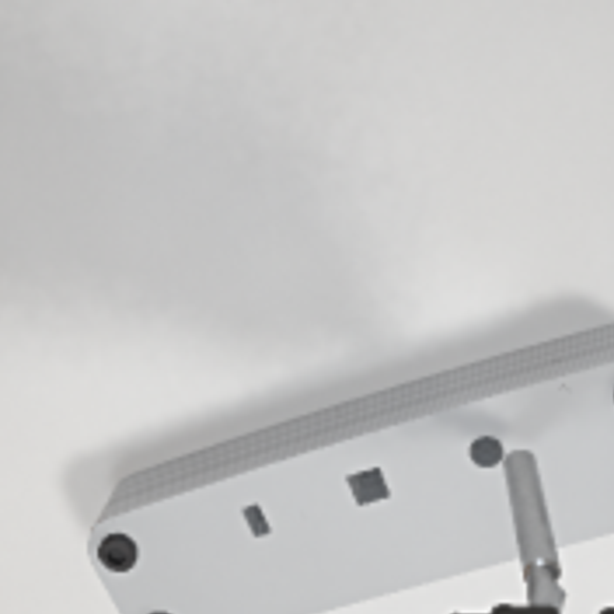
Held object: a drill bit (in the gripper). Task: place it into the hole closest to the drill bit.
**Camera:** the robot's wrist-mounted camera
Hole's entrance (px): (486, 452)
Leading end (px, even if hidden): (519, 461)
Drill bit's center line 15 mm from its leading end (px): (533, 528)
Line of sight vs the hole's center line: 26°
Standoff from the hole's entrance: 6.5 mm
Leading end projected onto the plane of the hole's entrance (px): (518, 440)
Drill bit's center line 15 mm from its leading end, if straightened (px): (522, 515)

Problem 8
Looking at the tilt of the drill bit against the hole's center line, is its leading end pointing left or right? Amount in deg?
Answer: 5° left

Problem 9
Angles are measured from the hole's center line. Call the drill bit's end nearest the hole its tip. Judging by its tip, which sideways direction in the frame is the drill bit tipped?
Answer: Left

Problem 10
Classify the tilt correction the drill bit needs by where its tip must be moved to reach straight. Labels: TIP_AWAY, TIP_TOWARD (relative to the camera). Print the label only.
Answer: TIP_AWAY

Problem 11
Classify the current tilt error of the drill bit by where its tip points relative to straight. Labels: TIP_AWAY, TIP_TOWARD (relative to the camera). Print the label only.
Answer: TIP_TOWARD
